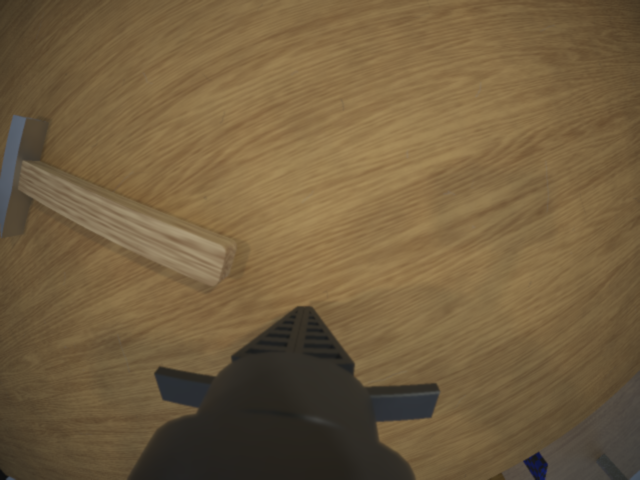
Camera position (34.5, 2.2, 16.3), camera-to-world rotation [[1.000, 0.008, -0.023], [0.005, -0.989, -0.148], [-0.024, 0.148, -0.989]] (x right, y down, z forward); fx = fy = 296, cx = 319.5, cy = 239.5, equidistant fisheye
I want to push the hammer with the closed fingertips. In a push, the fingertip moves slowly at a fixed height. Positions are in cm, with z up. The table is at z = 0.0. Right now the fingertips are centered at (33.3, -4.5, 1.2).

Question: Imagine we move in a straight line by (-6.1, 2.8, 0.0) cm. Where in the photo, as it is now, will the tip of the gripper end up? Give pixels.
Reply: (196, 266)

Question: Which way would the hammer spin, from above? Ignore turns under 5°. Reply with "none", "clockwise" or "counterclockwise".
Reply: none
